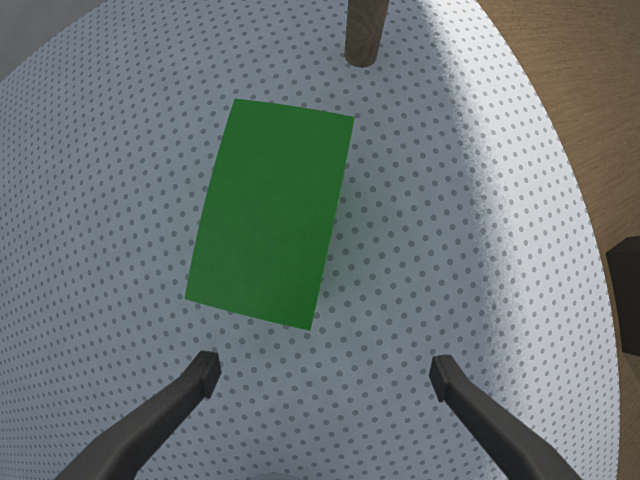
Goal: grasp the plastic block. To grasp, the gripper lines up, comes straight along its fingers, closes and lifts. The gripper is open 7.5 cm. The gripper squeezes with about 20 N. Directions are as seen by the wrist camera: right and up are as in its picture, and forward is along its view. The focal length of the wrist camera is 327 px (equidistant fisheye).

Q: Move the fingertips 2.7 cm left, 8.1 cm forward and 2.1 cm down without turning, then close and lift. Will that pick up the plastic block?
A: No.
